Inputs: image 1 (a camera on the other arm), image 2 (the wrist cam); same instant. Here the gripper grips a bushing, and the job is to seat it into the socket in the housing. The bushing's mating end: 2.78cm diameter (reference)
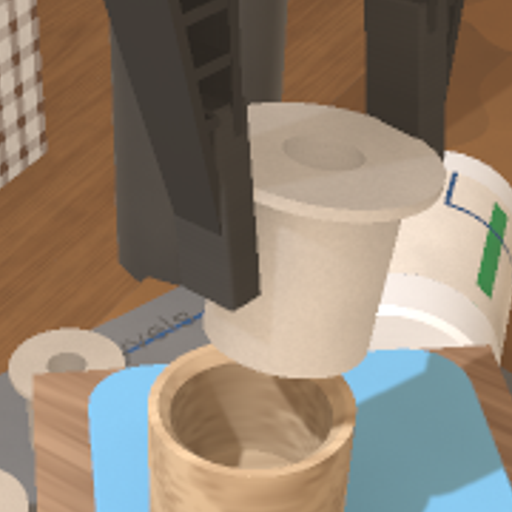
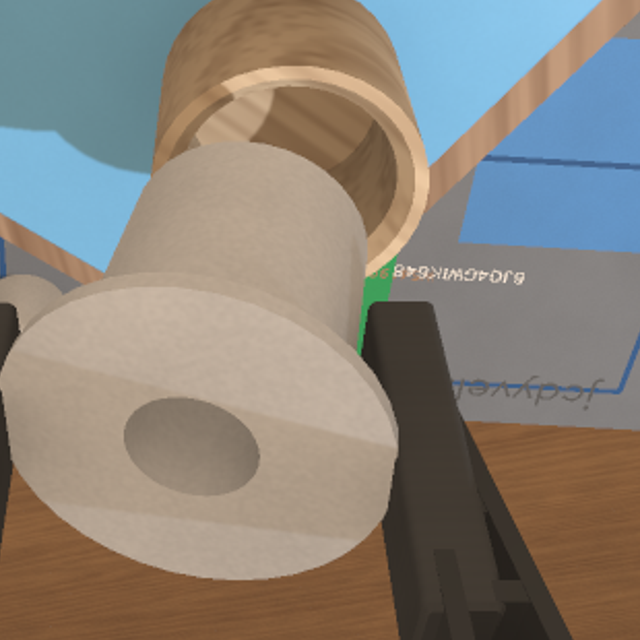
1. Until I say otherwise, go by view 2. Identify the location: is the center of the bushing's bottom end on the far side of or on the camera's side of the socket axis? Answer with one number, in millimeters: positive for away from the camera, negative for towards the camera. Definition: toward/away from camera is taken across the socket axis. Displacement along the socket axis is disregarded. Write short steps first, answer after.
View 2: leading end at (248, 243), socket at (289, 190)
View 1: leading end at (285, 332), socket at (251, 404)
Let g be the gap along the axis, d the offset away from view 2's camera, and s the offset to the right in view 2
s ≈ -5.4 mm
In view 2 it looks 5.8 mm out along the axis: 0.55 g + 0.83 d + 0.03 s = 5.8
In view 1 it looks 5.0 mm across the axis (right is positive): -0.78 d - 0.63 s = 5.0
Solving: g = 13.9 mm, d = -2.0 mm
Final answer: -2.0

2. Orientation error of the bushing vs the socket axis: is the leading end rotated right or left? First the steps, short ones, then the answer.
Leading end at (248, 243)
30 mm back along its center line: (195, 430)
If it were straight, that would be at (252, 435)
The difference has a component of 56.4 px left
At about 10.7 px/mm, that's 56.4 / 10.7 = 5.3 mm
Its tail end leans asin(5.3 / 30) = 10° that way, so its leading end points right
Final answer: right

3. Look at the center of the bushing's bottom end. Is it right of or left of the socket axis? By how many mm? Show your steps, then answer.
Leading end at (248, 243), socket at (289, 190)
Gap along the axis ≈ 13.9 mm
Pushed straight in, it lands at (246, 179)
Its miss has a component of 41.9 px left
Scale that way ≈ 7.77 px/mm
Offset = 41.9 / 7.77 = 5.4 mm
Final answer: left, 5.4 mm
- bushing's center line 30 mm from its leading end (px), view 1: (320, 166)
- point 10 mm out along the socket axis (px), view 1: (253, 359)
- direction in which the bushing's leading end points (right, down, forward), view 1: [-0.11, 0.78, 0.61]
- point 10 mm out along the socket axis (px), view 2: (293, 236)
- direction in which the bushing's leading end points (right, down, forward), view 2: [0.19, -0.55, 0.81]
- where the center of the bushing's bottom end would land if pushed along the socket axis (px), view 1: (280, 395)

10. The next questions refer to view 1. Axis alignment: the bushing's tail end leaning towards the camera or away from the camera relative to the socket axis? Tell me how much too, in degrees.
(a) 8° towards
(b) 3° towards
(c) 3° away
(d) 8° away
d

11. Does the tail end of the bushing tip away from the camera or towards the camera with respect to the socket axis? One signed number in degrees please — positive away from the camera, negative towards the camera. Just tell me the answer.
8
